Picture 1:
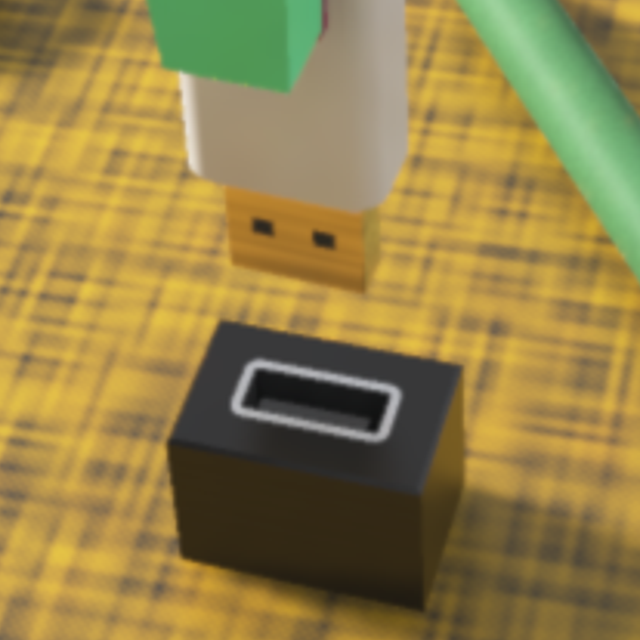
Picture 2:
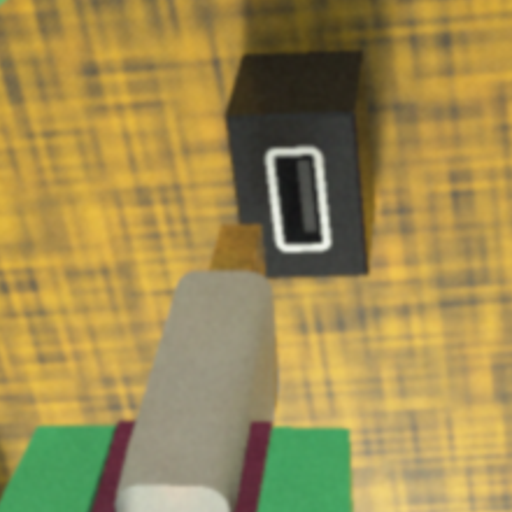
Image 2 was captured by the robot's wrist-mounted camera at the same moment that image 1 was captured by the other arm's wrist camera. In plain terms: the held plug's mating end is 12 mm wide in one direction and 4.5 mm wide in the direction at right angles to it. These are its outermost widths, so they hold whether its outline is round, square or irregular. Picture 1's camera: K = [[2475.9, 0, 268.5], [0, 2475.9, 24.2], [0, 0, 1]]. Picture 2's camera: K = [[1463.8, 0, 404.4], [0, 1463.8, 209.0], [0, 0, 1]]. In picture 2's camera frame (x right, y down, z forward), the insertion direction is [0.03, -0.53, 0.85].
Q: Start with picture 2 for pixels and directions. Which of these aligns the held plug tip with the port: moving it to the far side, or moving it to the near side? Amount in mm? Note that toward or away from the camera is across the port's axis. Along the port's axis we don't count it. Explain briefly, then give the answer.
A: Picture 2: tip at (245, 269), port at (298, 200)
Picture 1: tip at (305, 263), port at (316, 400)
Let g be the gap along the axis, d the offset away from picture 2's camera, and s the offset to the right in picture 2
s ≈ -4.4 mm
In picture 2 it looks 8.5 mm out along the axis: 0.53 g + 0.85 d + 0.02 s = 8.5
In picture 1 it looks -0.1 mm across the axis (right is positive): -0.82 d - 0.57 s = -0.1
Solving: g = 11.1 mm, d = 3.2 mm
Answer: near side, 3.2 mm
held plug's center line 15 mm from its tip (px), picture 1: (297, 131)
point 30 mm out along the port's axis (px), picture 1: (297, 143)
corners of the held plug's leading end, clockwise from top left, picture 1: (247, 230), (382, 259), (365, 297), (229, 267)
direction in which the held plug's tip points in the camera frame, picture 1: [0.05, 0.76, 0.64]
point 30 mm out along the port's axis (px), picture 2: (270, 361)
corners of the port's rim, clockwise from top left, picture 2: (272, 154), (314, 153), (323, 244), (283, 245)
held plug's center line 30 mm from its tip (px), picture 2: (202, 452)
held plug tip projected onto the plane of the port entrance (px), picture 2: (257, 215)
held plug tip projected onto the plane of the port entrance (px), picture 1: (312, 353)
